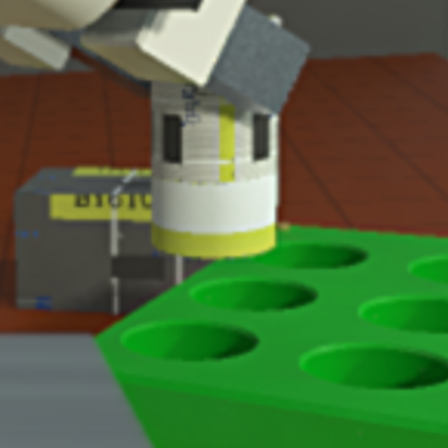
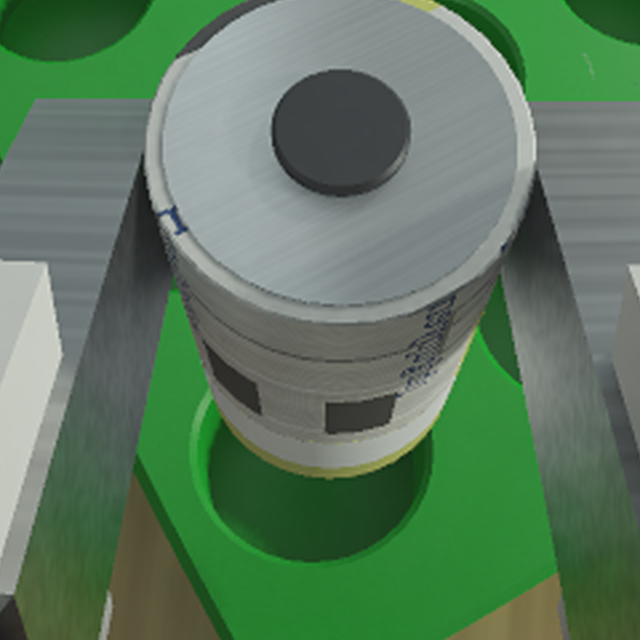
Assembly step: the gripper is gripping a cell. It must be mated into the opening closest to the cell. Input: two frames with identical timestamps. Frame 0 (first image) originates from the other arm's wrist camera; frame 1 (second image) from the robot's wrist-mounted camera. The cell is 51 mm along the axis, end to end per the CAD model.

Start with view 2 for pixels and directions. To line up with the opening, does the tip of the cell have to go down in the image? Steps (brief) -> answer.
Tip at (329, 359), opening at (311, 449)
Gap along the axis ≈ 22.2 mm
Pushed straight in, it lands at (327, 410)
Its miss has a component of 38.7 px up in the image
Scale that way ≈ 7.73 px/mm
Offset = 38.7 / 7.73 = 5.0 mm
So: yes
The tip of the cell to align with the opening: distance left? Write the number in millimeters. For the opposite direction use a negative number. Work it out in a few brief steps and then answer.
Tip at (329, 359), opening at (311, 449)
Gap along the axis ≈ 22.2 mm
Pushed straight in, it lands at (327, 410)
Its miss has a component of 15.6 px right
Scale that way ≈ 8.09 px/mm
Offset = 15.6 / 8.09 = 1.9 mm
So: 1.9
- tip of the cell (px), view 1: (212, 244)
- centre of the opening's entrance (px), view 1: (188, 339)
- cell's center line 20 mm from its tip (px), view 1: (213, 156)
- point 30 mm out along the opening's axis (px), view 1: (188, 212)
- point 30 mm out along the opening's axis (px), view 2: (311, 385)
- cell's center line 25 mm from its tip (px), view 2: (334, 275)
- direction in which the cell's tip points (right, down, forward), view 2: [-0.01, 0.54, 0.84]
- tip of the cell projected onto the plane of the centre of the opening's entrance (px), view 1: (212, 337)
